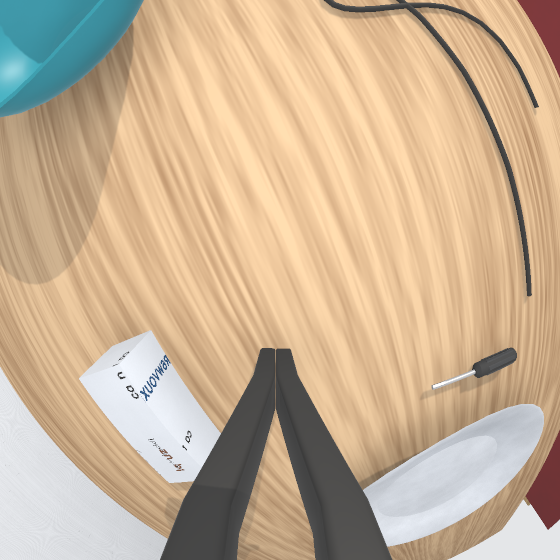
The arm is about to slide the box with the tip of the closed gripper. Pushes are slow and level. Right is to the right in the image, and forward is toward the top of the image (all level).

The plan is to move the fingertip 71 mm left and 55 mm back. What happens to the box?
It slides, and turns clockwise by about 40° (seen from above).
